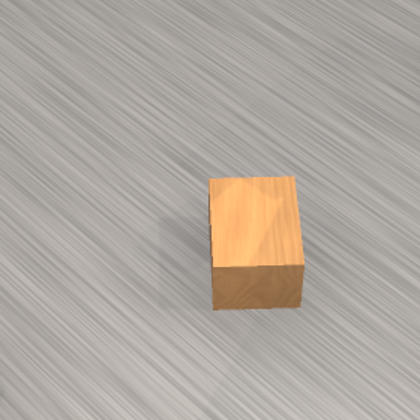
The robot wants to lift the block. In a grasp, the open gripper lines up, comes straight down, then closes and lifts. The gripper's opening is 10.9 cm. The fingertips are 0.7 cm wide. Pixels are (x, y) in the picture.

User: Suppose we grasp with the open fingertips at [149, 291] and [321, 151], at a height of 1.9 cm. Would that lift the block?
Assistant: No
